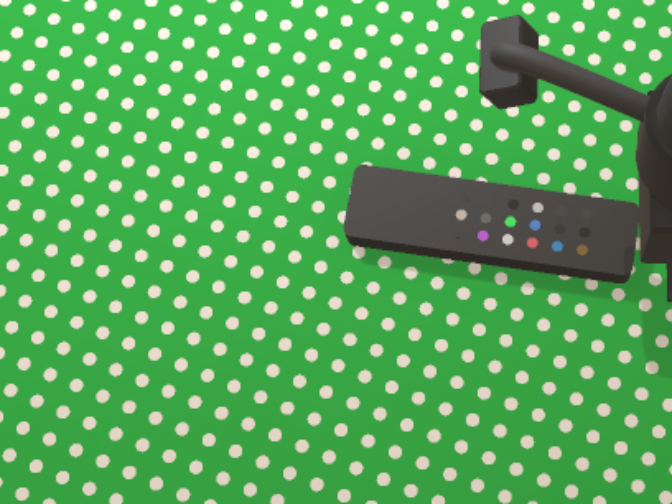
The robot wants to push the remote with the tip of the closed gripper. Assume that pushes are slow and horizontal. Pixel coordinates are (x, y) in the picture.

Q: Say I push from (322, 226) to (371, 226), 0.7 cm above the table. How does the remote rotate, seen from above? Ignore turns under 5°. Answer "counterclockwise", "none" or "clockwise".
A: none
